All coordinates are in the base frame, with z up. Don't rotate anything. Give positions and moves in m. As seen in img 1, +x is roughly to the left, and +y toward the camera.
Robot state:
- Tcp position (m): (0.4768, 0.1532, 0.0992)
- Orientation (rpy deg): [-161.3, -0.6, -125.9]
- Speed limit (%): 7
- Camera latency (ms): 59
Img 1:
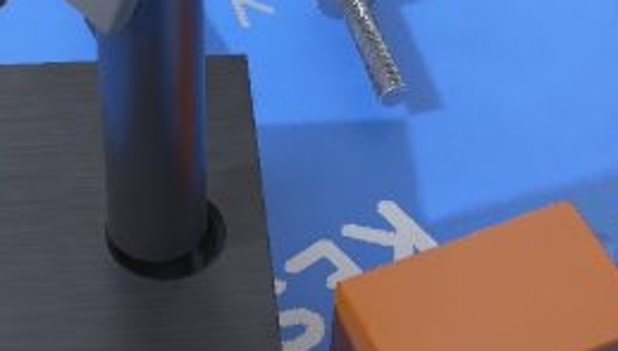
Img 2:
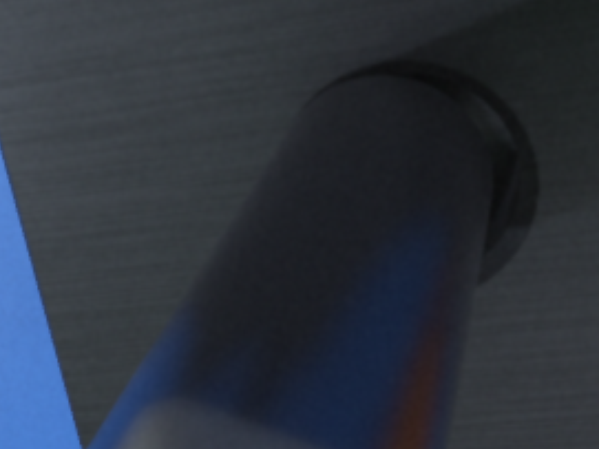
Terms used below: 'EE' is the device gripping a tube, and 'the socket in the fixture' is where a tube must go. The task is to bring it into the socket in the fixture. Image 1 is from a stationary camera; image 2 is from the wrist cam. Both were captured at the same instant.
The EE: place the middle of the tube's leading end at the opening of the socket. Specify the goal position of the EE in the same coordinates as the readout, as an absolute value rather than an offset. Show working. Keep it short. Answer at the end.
Now at (0.4768, 0.1532, 0.0992)
Move by (-0.0015, 0.0012, -0.0014)
x: 0.4768 - 0.0015 = 0.4753
y: 0.1532 + 0.0012 = 0.1544
z: 0.0992 - 0.0014 = 0.0978
Answer: (0.4753, 0.1544, 0.0978)
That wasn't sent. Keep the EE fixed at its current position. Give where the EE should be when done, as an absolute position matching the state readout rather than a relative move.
(0.4768, 0.1532, 0.0992)
